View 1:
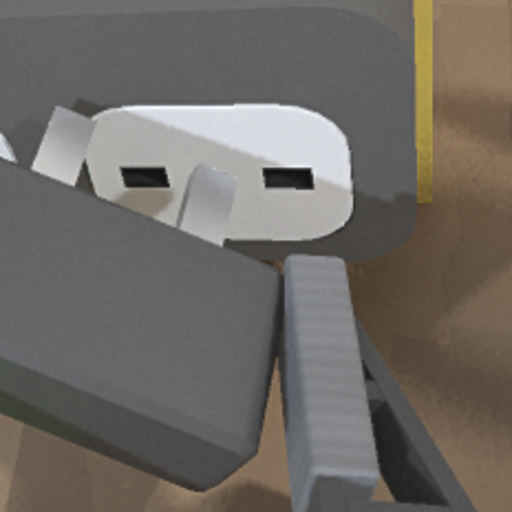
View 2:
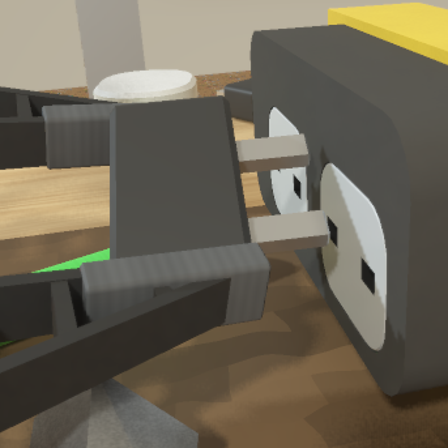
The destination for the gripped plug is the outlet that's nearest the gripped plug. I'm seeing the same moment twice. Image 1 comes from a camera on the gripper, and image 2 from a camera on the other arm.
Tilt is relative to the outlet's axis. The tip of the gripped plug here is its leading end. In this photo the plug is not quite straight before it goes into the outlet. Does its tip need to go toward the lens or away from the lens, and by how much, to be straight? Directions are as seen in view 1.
Away from the lens, 3°
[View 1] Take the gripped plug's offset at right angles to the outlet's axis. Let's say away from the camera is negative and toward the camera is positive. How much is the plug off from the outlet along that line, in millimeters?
+9.9 mm
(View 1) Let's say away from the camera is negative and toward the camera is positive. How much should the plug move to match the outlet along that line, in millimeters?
-9.9 mm
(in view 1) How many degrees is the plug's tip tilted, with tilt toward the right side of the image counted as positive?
6°
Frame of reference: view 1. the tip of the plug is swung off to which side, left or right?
right
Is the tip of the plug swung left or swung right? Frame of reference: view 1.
It's swung right.
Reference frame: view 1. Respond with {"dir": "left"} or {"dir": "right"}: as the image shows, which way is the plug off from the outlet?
{"dir": "left"}
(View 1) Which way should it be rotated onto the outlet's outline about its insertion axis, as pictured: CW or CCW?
CCW
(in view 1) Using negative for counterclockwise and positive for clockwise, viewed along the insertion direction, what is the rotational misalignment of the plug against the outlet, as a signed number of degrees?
+28°
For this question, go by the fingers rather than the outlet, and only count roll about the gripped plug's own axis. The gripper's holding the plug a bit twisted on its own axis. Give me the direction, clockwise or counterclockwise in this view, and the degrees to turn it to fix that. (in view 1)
Counterclockwise, 14°
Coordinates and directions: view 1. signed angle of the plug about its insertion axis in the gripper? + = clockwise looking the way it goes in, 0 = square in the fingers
+14°
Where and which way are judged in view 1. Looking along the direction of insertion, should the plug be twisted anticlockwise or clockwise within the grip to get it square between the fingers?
anticlockwise
